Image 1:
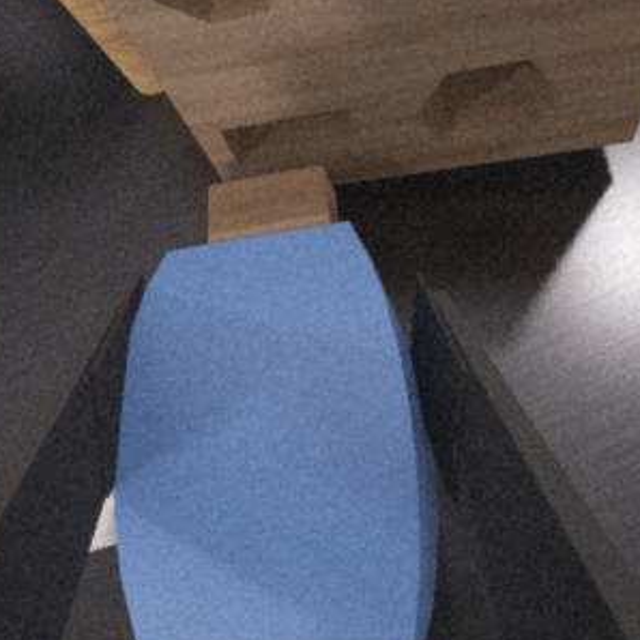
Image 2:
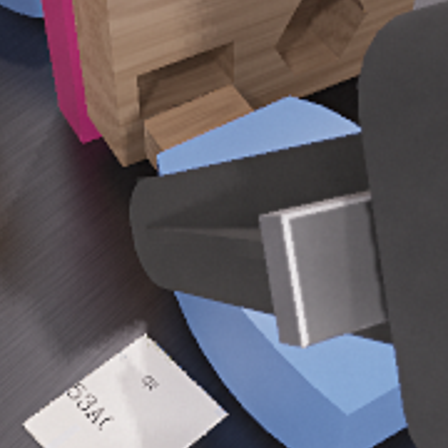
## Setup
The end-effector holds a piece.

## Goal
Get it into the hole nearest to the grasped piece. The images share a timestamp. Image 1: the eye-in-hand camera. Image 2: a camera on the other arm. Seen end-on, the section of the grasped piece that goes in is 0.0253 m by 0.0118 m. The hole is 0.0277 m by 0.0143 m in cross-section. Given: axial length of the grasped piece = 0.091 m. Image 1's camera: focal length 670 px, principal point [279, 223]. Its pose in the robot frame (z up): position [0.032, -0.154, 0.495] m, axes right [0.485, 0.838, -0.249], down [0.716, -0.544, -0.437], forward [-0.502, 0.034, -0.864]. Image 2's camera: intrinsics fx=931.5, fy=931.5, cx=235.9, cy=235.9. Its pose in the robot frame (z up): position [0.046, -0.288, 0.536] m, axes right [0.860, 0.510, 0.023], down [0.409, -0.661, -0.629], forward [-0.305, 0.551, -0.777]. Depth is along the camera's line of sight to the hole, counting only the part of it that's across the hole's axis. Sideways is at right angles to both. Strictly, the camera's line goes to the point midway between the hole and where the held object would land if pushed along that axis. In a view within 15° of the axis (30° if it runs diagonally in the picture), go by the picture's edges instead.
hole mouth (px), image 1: [290, 138]
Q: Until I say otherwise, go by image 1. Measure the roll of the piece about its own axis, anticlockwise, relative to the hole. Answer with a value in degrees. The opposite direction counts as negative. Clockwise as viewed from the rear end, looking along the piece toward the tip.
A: 2
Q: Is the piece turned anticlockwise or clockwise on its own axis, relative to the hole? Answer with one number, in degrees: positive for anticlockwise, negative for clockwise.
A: 2
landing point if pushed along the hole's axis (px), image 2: [169, 95]
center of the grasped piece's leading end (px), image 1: [272, 186]
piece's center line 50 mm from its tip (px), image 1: [286, 424]
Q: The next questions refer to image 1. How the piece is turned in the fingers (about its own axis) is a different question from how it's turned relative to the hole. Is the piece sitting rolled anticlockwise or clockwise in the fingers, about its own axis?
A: anticlockwise
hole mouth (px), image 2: [187, 79]
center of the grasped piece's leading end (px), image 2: [187, 118]
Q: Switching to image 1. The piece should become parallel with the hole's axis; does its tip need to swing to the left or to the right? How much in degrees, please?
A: right, 2°
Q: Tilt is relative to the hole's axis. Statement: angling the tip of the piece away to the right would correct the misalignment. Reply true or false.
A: true
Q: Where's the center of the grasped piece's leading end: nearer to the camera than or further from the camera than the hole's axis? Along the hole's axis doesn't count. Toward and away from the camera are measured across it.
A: further
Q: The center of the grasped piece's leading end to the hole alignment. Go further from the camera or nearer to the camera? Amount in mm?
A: nearer, 4.4 mm
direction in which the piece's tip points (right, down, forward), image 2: [-0.52, -0.70, 0.48]
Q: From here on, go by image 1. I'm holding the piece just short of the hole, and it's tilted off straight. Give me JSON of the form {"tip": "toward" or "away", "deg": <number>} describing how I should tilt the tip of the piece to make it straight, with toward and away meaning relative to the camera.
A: {"tip": "away", "deg": 3}
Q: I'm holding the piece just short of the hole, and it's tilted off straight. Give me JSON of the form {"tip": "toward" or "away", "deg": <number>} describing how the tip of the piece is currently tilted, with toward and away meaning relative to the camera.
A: {"tip": "toward", "deg": 3}
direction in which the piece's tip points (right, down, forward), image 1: [-0.06, -0.91, 0.41]
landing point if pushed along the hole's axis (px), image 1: [271, 150]
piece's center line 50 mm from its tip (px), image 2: [298, 261]
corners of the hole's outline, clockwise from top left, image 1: [219, 130], [348, 108], [358, 146], [239, 164]
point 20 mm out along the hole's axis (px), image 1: [292, 220]
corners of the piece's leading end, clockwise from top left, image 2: [143, 120], [228, 84], [227, 115], [146, 151]
